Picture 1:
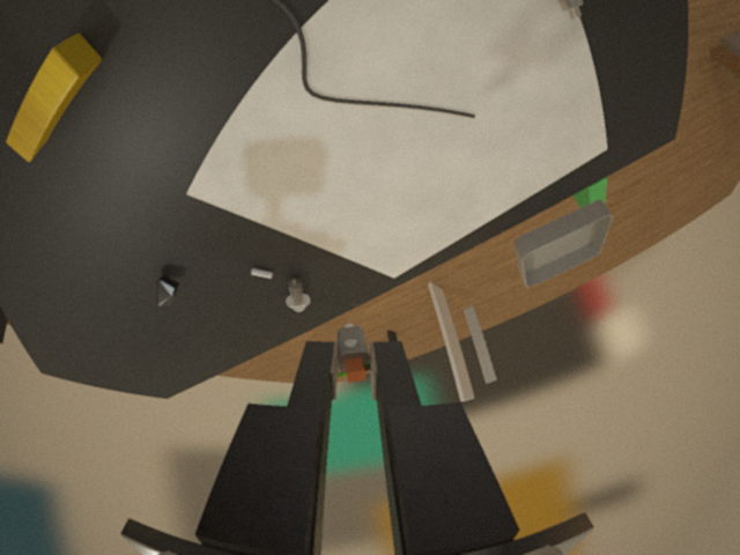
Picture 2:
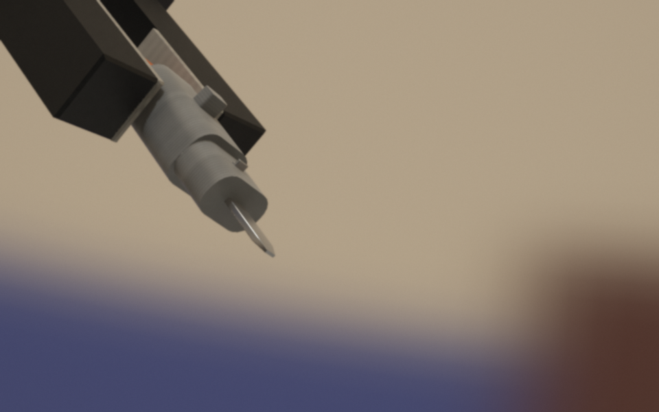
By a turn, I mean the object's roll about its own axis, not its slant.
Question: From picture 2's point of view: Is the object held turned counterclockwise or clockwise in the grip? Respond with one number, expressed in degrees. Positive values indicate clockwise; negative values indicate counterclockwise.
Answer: 9
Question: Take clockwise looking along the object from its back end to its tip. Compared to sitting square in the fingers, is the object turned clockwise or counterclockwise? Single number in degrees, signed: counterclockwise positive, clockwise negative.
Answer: 9
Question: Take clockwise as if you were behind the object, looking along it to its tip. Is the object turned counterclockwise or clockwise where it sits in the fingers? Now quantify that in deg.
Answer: counterclockwise, 9°
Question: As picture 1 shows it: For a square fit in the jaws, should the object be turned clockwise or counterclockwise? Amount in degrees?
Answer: clockwise, 9°
